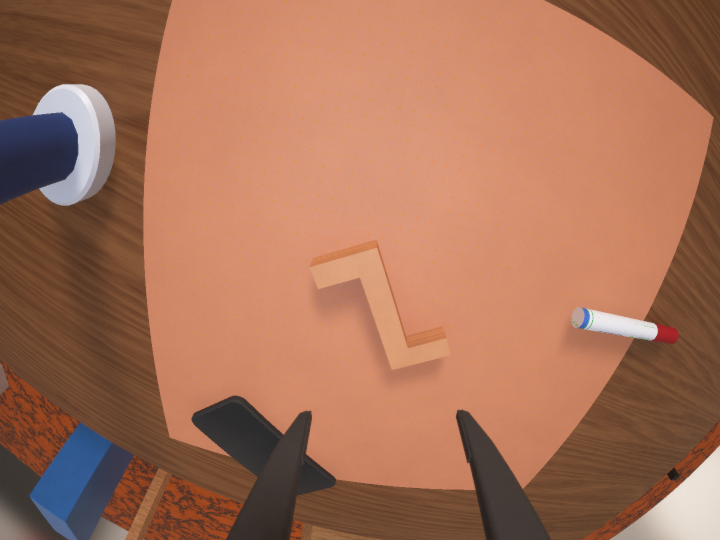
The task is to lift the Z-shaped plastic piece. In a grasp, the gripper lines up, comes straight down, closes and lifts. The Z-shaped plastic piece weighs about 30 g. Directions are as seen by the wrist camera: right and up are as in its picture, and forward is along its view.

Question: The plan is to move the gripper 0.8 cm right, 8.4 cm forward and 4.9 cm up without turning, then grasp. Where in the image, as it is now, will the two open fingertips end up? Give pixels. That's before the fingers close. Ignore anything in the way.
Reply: [341, 288] and [436, 288]

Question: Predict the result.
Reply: It's held firmly, and lifts cleanly.

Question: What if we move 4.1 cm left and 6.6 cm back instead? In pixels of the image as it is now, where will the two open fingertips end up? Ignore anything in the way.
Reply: [139, 486] and [358, 522]

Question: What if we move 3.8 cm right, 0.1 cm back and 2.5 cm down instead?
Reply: [400, 465] and [527, 453]
